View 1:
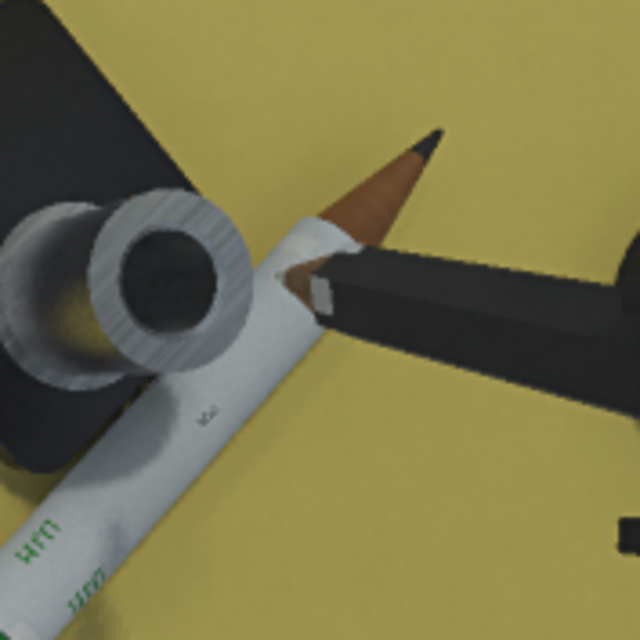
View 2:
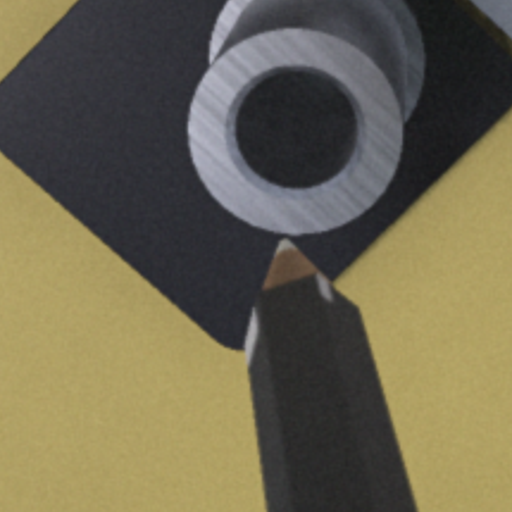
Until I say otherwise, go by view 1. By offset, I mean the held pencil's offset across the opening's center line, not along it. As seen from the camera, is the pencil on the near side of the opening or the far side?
near
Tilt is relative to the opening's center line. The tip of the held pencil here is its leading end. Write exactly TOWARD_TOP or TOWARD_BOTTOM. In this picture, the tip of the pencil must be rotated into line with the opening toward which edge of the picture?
TOWARD_BOTTOM
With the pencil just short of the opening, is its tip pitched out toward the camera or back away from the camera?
Back away from the camera
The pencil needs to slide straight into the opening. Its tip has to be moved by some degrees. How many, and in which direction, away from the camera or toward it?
6.0 degrees, toward the camera.
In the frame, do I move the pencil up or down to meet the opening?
up
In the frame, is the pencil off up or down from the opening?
down
